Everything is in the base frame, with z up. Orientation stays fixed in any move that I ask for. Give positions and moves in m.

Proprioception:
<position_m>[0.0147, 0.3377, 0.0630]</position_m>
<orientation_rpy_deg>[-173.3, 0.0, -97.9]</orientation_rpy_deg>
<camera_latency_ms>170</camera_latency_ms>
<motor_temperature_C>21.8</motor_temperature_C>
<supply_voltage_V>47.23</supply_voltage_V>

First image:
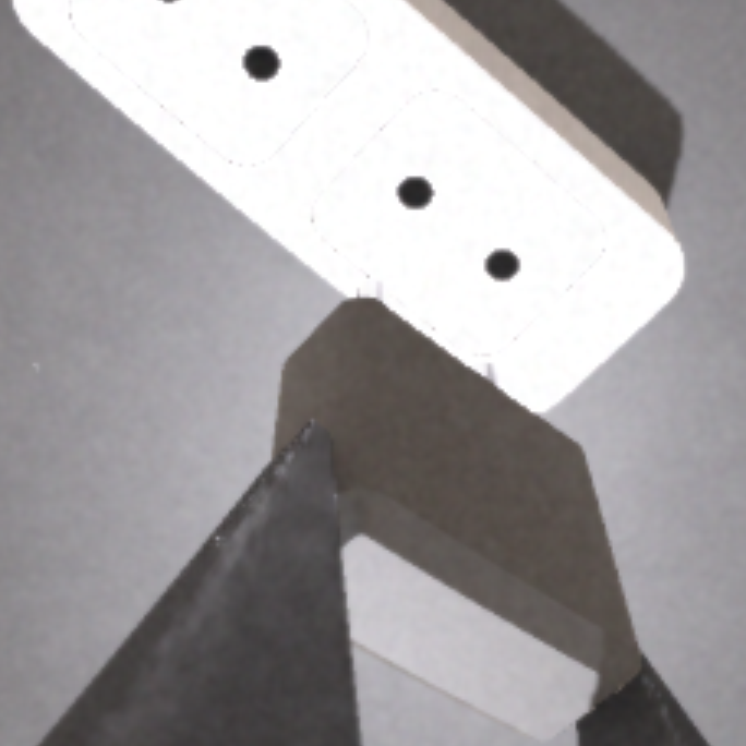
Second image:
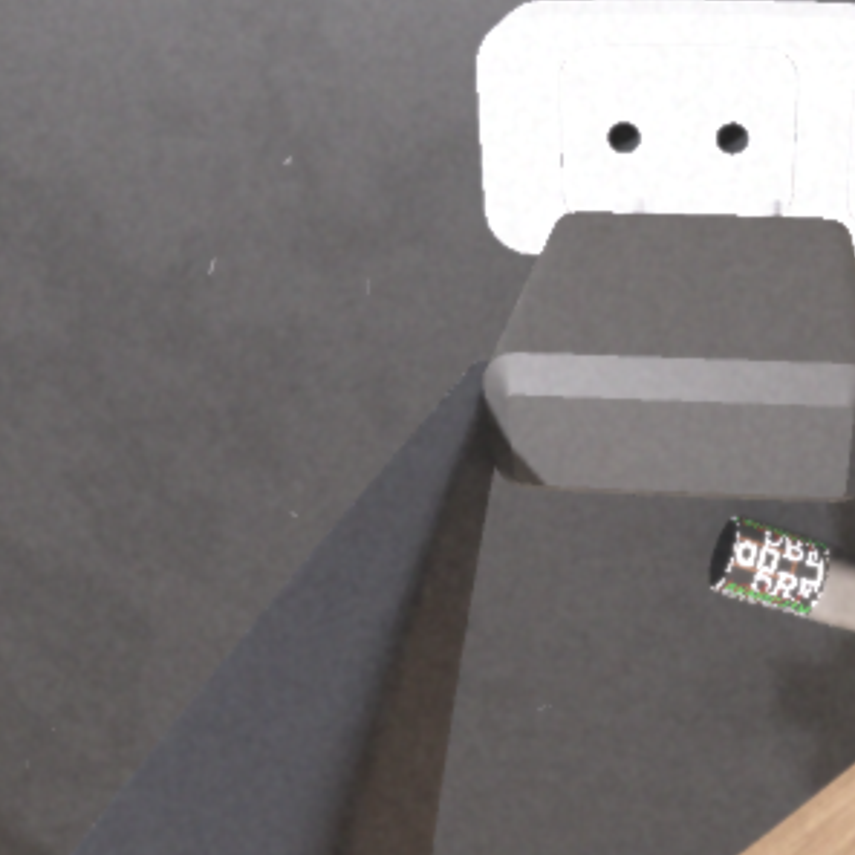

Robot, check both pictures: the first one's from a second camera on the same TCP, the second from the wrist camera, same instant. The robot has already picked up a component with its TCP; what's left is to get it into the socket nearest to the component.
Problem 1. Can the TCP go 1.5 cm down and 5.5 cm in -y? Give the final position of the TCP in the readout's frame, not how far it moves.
[0.0147, 0.2827, 0.0480]
